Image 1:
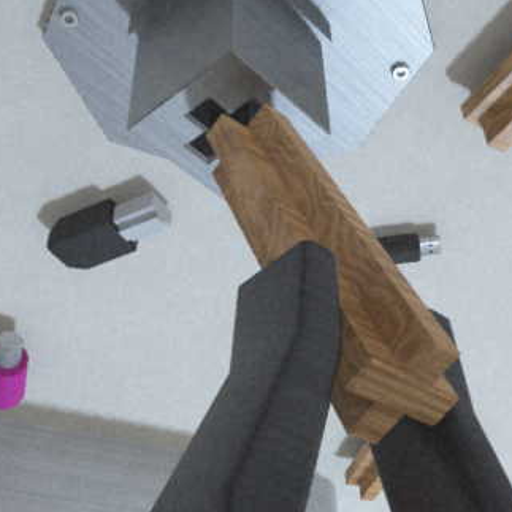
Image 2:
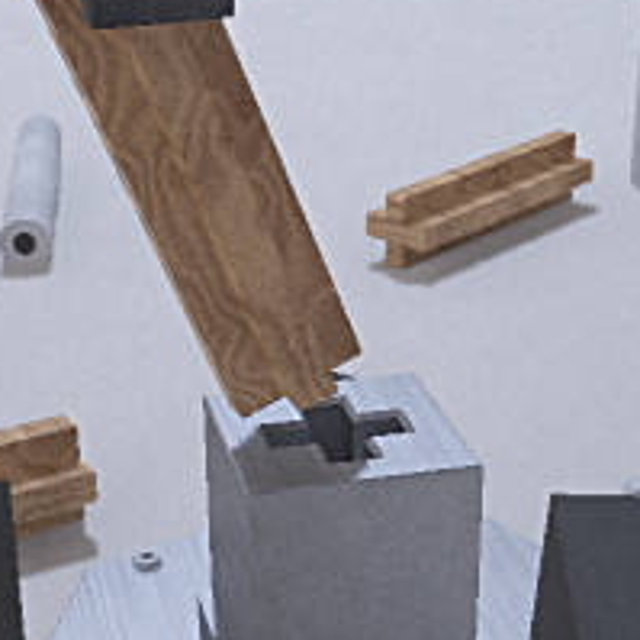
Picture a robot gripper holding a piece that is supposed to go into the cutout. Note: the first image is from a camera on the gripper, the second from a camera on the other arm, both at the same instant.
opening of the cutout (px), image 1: (229, 132)
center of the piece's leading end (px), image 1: (247, 143)
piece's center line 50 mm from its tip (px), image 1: (330, 276)
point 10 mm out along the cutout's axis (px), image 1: (228, 163)
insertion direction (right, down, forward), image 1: [0.01, -0.73, 0.68]
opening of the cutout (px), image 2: (337, 428)
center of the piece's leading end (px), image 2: (296, 381)
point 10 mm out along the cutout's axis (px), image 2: (336, 363)
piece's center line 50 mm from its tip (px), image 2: (148, 52)
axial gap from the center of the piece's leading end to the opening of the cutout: 8.2 mm
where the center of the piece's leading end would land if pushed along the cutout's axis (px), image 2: (297, 434)
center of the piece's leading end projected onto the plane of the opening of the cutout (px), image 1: (247, 118)

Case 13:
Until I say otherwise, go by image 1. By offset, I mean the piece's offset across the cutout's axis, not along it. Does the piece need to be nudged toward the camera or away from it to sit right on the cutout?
Away from it

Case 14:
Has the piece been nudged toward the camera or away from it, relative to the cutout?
Toward it

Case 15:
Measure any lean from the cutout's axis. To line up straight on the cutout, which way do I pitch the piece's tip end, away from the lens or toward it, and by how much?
Toward the lens, 14.4°

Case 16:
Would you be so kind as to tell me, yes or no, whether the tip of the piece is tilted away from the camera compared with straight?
Yes

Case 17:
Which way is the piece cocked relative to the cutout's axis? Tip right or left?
left

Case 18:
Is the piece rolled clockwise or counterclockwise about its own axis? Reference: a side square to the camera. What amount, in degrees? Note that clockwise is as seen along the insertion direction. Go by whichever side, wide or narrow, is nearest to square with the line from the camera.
counterclockwise, 24.0 degrees

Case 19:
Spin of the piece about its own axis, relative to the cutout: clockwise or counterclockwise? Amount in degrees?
counterclockwise, 7.3 degrees

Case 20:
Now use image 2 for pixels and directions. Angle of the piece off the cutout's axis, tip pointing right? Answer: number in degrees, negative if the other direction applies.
20.9

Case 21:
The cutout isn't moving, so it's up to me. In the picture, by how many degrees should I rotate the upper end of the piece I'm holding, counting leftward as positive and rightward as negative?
-20.9°
